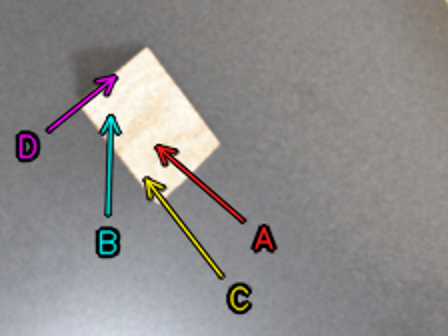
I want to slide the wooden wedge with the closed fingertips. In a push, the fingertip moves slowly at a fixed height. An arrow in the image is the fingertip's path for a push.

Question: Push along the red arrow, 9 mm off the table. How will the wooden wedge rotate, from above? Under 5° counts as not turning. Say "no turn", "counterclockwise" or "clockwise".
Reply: no turn
